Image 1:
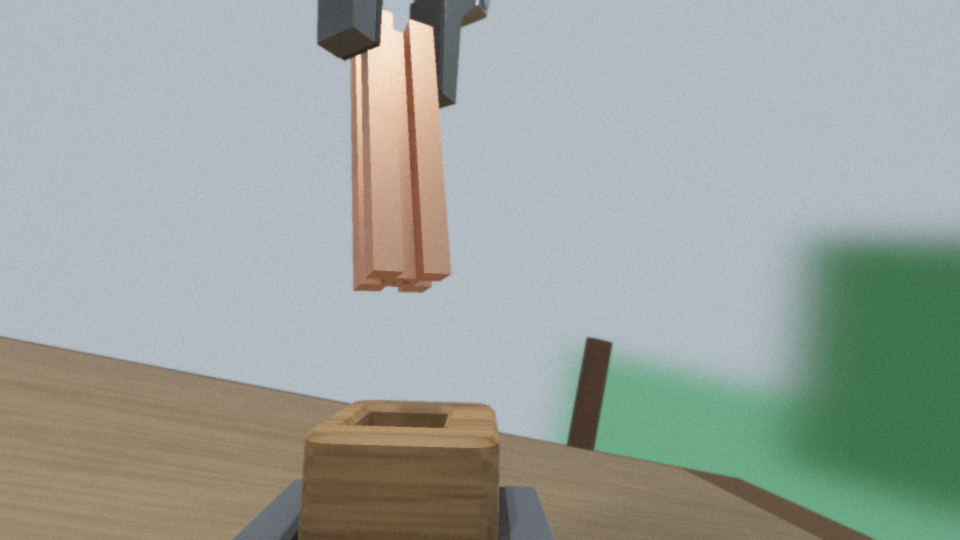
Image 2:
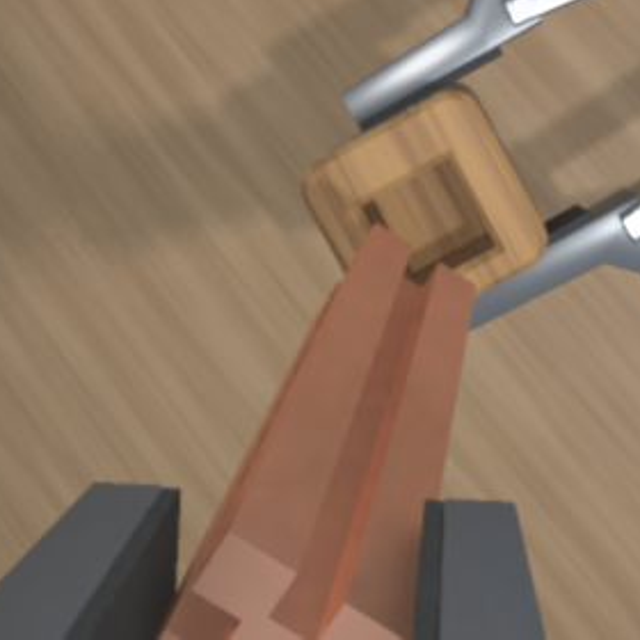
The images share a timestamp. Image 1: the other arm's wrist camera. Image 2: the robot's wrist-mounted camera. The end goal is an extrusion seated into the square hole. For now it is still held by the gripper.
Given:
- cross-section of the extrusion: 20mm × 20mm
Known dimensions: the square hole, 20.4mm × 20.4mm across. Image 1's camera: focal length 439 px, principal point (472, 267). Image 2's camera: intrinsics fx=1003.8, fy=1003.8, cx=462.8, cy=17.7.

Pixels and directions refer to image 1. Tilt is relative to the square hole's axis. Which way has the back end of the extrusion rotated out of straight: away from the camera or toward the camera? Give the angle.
Away from the camera, 10.1°
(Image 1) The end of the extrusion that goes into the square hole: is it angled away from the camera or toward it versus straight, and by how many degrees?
Toward the camera, 10.1°
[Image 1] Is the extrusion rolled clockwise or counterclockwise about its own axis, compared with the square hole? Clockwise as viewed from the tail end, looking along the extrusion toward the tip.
counterclockwise
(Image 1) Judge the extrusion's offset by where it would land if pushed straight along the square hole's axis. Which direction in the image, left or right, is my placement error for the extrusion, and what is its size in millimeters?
Left, 2 mm
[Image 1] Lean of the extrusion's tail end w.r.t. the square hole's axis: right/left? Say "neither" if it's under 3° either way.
left
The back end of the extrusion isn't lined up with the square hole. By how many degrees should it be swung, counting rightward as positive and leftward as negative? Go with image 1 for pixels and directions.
+4.9°
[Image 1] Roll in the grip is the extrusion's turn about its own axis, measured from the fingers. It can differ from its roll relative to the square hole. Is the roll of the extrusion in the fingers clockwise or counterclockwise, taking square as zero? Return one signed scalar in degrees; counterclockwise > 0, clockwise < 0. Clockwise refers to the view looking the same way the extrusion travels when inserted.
-29.2
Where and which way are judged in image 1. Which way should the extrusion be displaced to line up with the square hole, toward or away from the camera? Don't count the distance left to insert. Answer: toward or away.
toward
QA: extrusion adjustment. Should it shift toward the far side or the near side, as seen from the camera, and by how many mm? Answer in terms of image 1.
Near side, 7 mm
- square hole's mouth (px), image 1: (402, 414)
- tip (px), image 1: (400, 282)
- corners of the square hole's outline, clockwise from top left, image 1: (347, 423), (370, 405), (448, 407), (442, 426)
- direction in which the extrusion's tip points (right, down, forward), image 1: [0.09, 0.96, -0.28]
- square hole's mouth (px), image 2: (427, 227)
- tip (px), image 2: (395, 300)
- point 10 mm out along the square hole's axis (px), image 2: (425, 238)
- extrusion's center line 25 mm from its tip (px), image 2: (369, 376)
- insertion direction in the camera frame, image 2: [0.01, 0.01, 1.00]
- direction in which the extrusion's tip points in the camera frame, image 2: [0.09, -0.17, 0.98]
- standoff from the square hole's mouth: 32 mm
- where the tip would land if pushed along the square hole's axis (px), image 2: (407, 256)
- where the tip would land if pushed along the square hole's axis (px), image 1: (395, 409)
